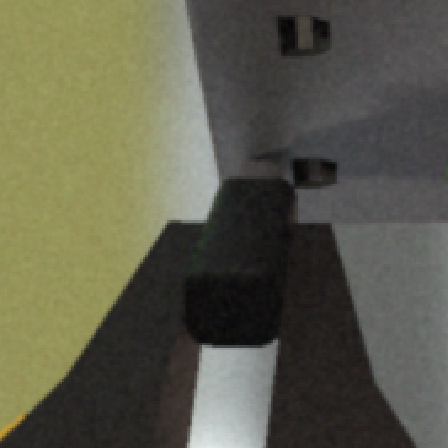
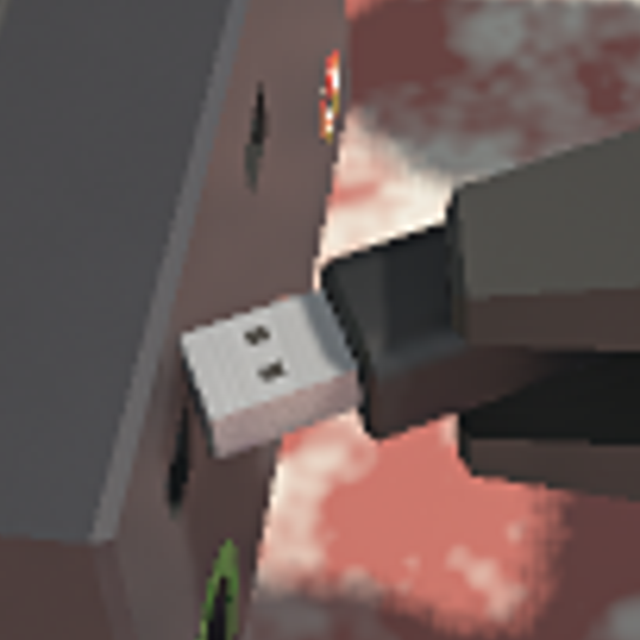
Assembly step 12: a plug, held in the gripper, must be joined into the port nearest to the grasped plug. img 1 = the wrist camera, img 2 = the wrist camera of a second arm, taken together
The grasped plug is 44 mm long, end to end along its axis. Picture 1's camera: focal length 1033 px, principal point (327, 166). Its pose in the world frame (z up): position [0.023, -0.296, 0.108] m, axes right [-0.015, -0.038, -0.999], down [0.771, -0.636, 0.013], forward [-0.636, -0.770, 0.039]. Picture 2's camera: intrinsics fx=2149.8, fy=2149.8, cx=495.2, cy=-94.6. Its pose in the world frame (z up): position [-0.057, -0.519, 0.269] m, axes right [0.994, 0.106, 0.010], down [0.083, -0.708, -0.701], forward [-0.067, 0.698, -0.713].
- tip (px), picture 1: (264, 181)
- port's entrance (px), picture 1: (314, 173)
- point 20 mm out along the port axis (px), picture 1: (312, 269)
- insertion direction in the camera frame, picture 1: [0.01, -0.77, 0.64]
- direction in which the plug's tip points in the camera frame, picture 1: [0.04, -0.37, 0.93]
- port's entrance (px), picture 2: (180, 465)
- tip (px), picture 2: (197, 405)
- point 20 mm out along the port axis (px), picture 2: (431, 490)
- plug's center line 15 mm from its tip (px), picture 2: (381, 341)
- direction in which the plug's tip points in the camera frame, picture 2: [-0.92, 0.27, -0.27]
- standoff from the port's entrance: 2.0 mm
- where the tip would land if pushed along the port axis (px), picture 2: (171, 402)
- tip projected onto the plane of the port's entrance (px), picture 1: (265, 172)
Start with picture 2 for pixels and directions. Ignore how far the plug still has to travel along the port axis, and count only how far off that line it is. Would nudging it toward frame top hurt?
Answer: Yes
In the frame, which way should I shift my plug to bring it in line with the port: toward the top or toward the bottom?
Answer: bottom
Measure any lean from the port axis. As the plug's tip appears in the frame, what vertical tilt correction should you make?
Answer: Tip tilted up
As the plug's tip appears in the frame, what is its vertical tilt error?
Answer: Tip tilted down
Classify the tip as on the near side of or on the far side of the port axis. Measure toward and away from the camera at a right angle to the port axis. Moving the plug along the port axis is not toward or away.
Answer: near side
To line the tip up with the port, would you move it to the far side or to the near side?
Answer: far side
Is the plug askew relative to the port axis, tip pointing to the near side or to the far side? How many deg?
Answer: 15° to the near side
